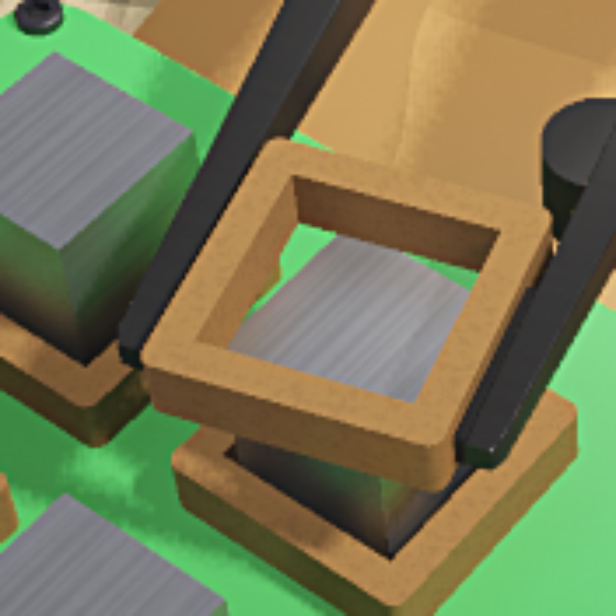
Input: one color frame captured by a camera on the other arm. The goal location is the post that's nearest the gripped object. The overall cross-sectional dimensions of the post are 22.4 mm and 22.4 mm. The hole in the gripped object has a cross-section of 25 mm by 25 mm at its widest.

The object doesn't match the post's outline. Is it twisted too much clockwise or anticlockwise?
anticlockwise
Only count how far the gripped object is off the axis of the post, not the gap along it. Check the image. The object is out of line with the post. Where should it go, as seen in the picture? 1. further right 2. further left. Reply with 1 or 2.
1
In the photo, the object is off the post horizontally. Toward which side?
The left side
